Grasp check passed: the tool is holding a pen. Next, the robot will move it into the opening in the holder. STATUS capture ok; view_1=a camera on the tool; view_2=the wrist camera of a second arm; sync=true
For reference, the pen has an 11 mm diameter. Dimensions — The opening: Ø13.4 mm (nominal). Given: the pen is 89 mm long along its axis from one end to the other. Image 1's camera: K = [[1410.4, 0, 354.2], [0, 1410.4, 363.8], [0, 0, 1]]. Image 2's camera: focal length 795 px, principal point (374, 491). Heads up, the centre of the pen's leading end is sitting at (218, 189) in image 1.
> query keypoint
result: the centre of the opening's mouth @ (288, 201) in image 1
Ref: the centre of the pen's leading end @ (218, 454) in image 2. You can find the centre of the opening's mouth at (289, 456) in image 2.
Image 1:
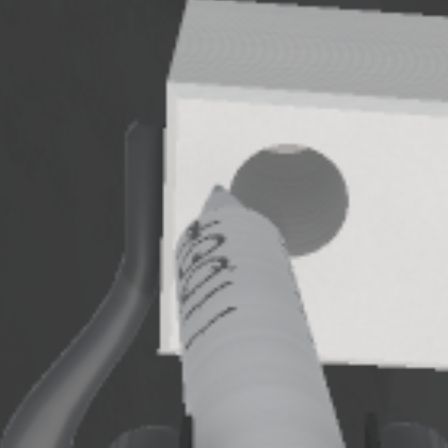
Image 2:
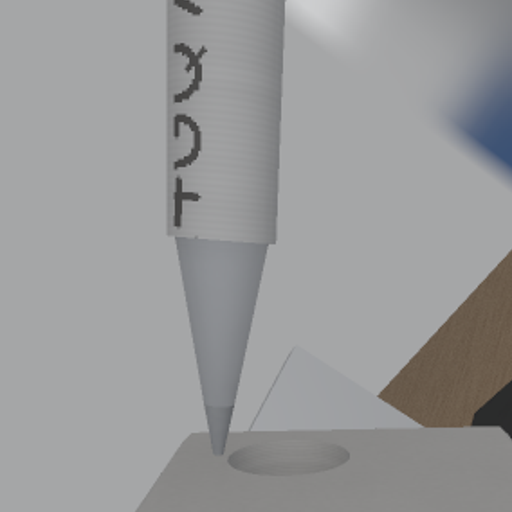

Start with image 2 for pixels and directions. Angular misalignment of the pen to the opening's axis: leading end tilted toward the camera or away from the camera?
toward

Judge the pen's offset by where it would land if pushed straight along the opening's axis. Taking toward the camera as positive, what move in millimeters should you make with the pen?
1.9 mm

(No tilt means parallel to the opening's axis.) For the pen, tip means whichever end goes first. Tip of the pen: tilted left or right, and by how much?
Left by 5°
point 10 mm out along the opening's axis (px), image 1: (289, 234)
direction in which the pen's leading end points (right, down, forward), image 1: [-0.14, -0.41, 0.90]
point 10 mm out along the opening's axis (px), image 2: (284, 366)
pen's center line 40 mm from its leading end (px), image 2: (225, 52)
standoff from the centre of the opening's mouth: 0.2 mm
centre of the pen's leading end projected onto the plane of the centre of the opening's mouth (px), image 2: (218, 455)
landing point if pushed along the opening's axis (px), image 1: (218, 188)
